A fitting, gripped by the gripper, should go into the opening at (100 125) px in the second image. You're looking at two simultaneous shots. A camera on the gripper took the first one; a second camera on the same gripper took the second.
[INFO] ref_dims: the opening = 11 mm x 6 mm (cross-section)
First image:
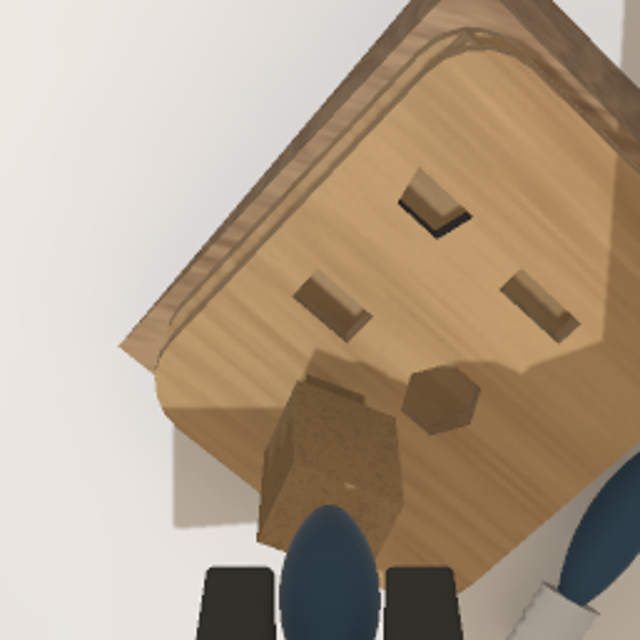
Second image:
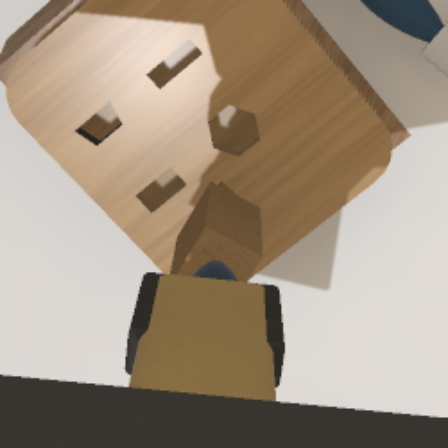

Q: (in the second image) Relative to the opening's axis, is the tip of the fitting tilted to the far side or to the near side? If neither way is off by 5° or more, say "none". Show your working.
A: If it were straight, the fitting would be seen about 22° from end-on
It's seen about 22° from end-on
Its back end leans 22 - 22 = 0°
=> none
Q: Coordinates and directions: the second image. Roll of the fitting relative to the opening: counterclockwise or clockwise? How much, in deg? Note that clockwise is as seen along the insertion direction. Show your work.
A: Across its tip, its midline runs from (211, 196) to (228, 206)
Matched to the opening, that would run from (213, 194) to (226, 208)
So it's rolled about 20° counterclockwise
=> Counterclockwise, 20°
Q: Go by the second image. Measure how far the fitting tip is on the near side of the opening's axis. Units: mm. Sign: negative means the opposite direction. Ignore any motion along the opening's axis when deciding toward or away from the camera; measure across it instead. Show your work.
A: The second image: tip at (220, 201), opening at (100, 125)
The first image: tip at (329, 397), opening at (431, 207)
Let g be the gap along the axis, d the offset away from the second image's camera, and s the offset to the right in the second image
s ≈ 31.7 mm
In the second image it looks 1.4 mm out along the axis: 0.34 g + 0.91 d - 0.24 s = 1.4
In the first image it looks 24.3 mm out along the axis: 0.32 g - 0.39 d + 0.86 s = 24.3
Solving: g = 1.9 mm, d = 9.2 mm
=> -9.2
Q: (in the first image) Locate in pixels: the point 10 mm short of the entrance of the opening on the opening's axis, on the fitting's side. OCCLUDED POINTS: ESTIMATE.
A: (437, 230)
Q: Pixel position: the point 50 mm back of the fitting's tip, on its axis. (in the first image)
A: (329, 586)
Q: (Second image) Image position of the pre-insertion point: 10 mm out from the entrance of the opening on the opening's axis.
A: (92, 139)
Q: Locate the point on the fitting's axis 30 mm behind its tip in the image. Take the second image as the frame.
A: (215, 259)
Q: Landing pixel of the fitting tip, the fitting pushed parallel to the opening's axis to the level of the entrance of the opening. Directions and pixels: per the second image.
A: (220, 198)
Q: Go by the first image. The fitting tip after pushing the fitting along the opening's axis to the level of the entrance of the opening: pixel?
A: (329, 392)
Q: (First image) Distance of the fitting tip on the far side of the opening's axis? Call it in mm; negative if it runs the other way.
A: 27.9
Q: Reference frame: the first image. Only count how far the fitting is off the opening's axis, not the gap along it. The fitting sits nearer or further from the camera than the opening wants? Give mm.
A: Further, 27.9 mm.
